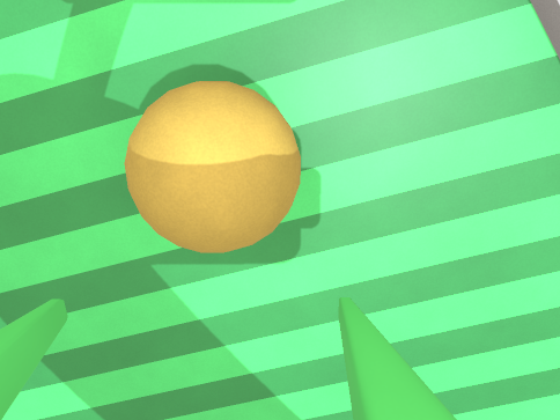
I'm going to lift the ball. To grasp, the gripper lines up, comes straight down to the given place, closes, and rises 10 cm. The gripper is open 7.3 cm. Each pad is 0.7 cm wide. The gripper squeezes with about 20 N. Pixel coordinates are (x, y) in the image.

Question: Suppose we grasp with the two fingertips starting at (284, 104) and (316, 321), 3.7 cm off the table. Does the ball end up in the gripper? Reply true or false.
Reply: false
